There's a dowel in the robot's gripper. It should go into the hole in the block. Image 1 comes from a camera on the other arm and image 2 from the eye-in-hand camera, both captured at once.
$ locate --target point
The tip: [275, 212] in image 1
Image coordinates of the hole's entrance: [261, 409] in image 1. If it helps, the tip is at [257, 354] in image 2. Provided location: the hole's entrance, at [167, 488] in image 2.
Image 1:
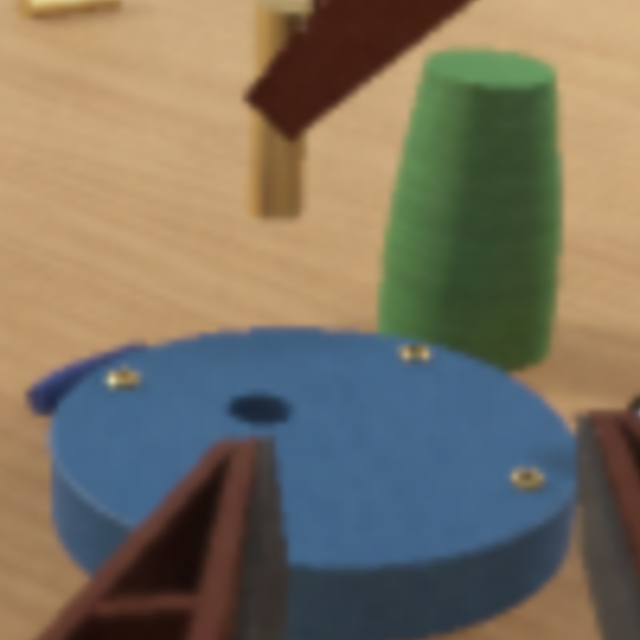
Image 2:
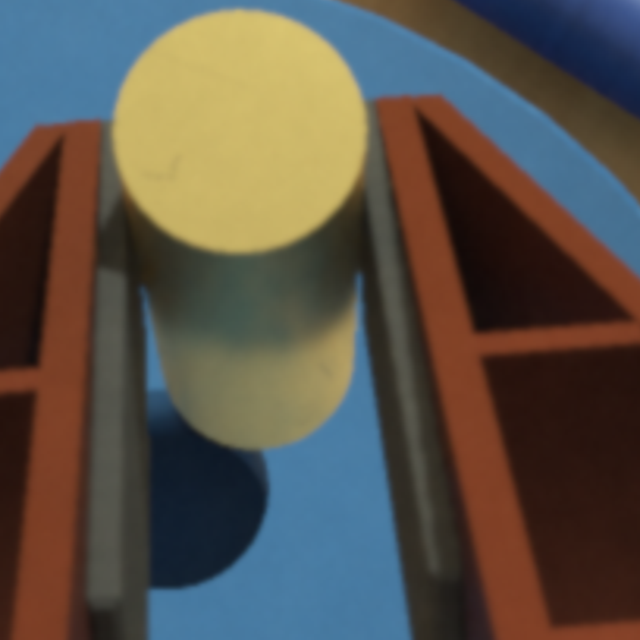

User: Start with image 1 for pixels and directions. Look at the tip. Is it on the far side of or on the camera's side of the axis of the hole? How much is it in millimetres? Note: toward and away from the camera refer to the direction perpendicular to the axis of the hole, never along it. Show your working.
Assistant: Tip at [275, 212], hole at [261, 409]
Gap along the axis ≈ 34.7 mm
Pushed straight in, it lands at [268, 395]
Its miss has a component of 14.6 px away from the camera
Scale that way ≈ 2.43 px/mm
Offset = 14.6 / 2.43 = 6.0 mm
=> Far side, 6.0 mm
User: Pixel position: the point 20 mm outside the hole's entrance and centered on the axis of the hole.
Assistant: [264, 305]
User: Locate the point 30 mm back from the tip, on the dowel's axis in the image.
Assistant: [281, 36]
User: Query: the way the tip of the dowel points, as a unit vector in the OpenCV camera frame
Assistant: [-0.09, 0.86, 0.51]
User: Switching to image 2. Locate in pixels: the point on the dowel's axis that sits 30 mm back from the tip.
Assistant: [243, 171]
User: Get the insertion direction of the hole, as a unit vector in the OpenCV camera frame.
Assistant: [0.01, 0.24, 0.97]
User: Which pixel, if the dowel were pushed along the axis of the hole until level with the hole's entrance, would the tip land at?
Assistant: [267, 491]
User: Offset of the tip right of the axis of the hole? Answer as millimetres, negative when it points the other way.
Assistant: 6.1
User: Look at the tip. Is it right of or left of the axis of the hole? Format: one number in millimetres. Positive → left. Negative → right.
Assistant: -6.1
